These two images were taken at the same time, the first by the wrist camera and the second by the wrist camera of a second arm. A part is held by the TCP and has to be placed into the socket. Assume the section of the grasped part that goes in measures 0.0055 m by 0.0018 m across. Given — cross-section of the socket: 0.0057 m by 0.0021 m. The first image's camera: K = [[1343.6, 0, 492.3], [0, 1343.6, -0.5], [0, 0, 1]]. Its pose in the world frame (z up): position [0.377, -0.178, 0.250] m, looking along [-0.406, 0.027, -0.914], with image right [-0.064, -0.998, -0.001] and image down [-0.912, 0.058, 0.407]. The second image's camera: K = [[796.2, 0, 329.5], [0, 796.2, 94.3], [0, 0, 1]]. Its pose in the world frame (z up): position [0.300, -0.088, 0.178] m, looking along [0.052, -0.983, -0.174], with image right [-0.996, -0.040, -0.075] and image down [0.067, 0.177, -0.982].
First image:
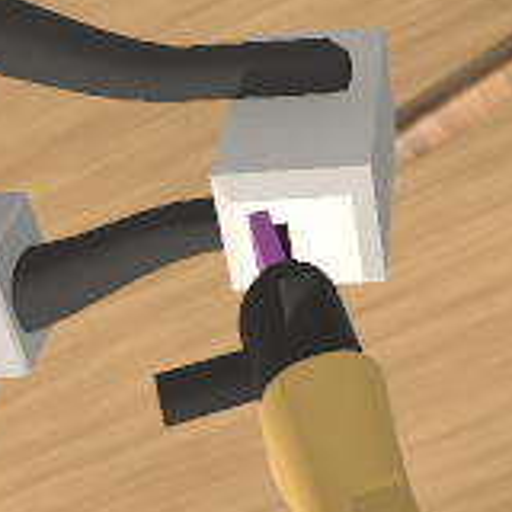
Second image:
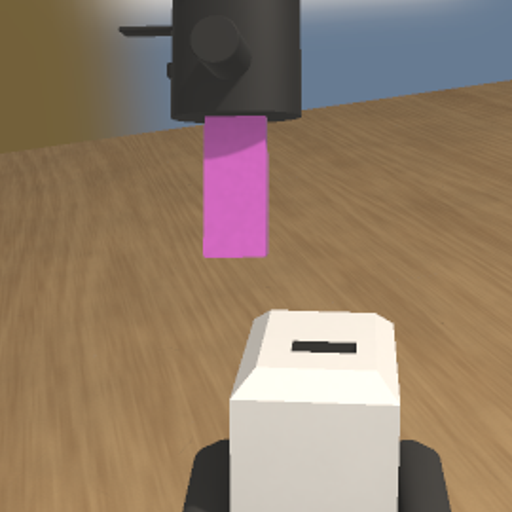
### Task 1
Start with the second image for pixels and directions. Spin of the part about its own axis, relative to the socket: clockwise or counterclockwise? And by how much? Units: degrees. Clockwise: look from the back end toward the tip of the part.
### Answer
0.2° clockwise
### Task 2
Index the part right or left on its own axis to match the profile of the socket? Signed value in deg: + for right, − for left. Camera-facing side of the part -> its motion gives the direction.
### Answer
0.2
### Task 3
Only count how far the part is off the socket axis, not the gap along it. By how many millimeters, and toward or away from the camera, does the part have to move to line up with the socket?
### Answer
1.1 mm toward the camera.
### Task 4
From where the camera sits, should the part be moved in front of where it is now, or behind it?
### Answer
in front
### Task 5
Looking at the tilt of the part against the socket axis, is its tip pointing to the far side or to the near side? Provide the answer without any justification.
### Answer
Near side
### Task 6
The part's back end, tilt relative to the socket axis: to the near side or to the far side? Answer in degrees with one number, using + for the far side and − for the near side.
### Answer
19.0
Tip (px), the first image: (261, 235)
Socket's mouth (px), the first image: (280, 247)
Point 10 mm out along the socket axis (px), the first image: (267, 321)
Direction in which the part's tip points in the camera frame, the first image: [-0.34, -0.40, 0.85]
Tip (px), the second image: (236, 257)
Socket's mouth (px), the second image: (324, 347)
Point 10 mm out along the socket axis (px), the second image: (325, 238)
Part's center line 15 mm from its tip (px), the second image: (236, 88)
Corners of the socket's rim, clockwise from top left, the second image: (292, 340), (356, 342), (356, 353), (290, 351)
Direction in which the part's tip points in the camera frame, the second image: [0.02, 0.99, -0.17]
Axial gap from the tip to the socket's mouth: 8.0 mm
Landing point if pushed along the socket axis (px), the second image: (236, 342)
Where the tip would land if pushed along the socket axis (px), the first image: (272, 180)
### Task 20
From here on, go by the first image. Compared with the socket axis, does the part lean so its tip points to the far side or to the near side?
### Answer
Far side
